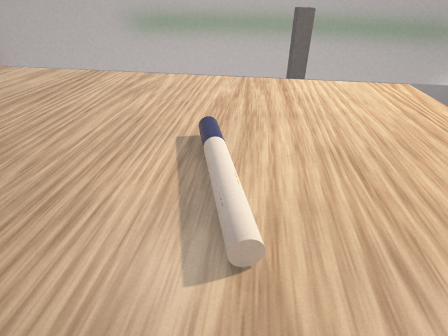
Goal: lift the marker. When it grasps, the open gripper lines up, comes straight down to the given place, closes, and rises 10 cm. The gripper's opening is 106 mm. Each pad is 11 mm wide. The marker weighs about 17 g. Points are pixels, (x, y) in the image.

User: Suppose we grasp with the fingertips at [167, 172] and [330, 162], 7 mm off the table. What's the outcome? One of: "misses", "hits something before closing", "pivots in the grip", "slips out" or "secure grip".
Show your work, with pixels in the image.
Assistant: Way in: clear.
The fingers overlap it by 10 mm from their tips.
Width at the pads: 15 mm
Once gripped, the pads press on it head-on.
Weight: about 17 g
Center of mass: [221, 168], 1 mm horizontally from the middle of where it's gripped
The pads can hold that.
Answer: secure grip
